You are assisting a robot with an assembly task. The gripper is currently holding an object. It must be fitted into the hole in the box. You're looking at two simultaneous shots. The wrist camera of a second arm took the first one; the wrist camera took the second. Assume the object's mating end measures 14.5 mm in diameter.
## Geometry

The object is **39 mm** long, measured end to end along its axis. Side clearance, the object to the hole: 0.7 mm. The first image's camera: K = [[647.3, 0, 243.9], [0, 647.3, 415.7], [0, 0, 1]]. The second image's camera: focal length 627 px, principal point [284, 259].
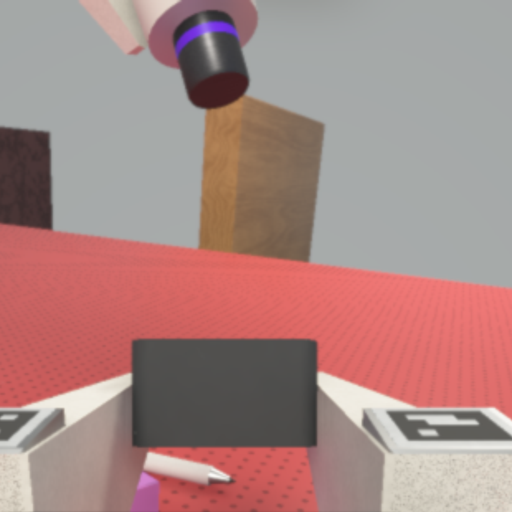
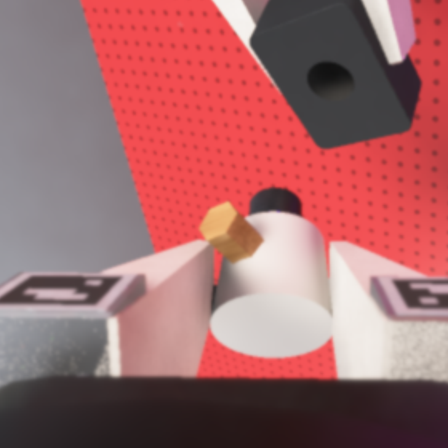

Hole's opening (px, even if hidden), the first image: [225, 347]
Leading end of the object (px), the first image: [219, 91]
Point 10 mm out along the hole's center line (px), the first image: [225, 304]
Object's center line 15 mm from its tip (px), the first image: [202, 29]
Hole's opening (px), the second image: [330, 81]
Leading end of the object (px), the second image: [275, 204]
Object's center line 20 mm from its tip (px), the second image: [274, 263]
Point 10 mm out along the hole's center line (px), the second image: [323, 102]
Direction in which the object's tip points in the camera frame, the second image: [0.01, -0.80, 0.60]
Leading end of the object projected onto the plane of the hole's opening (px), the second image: [326, 69]
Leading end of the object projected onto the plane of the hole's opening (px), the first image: [219, 346]
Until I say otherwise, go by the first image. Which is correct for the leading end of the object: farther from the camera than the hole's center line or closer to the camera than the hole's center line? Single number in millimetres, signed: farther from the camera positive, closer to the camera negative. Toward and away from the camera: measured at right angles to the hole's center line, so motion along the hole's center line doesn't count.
-5
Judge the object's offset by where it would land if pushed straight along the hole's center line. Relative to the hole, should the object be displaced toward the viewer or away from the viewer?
Away from the viewer
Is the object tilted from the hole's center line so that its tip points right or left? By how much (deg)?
15.0 degrees right
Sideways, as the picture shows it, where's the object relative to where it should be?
Too far left
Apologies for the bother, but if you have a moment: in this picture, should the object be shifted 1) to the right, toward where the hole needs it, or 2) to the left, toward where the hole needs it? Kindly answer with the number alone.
1
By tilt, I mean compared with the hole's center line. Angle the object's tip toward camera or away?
away
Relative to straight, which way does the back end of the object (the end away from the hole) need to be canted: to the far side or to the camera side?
Camera side
